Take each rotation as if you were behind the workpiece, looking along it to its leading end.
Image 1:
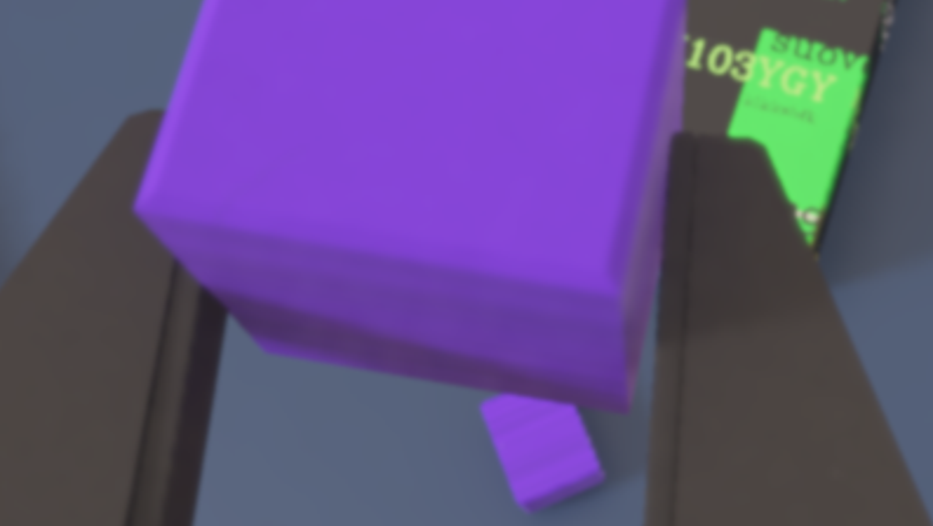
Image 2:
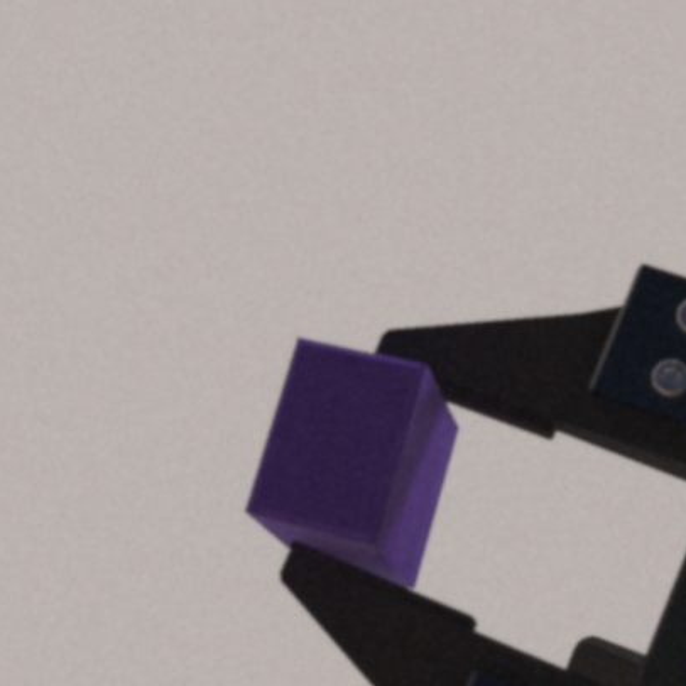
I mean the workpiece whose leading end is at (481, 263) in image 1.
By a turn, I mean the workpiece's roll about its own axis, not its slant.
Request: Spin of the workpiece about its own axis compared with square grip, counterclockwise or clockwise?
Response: clockwise
